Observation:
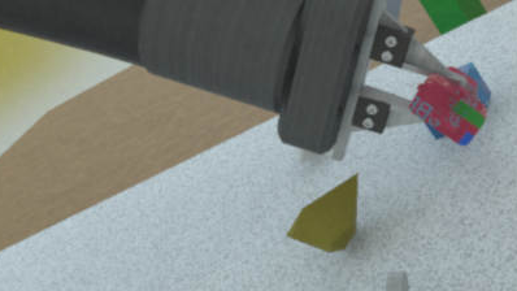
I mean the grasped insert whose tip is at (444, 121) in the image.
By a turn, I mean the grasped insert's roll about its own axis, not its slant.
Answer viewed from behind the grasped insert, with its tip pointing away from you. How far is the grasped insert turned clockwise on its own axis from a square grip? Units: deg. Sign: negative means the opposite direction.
-17

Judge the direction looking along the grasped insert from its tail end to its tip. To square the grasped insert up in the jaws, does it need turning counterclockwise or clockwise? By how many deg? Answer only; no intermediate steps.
clockwise, 17 degrees

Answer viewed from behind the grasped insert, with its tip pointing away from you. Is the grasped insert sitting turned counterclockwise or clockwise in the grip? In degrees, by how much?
counterclockwise, 17 degrees

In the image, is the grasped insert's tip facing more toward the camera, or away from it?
toward
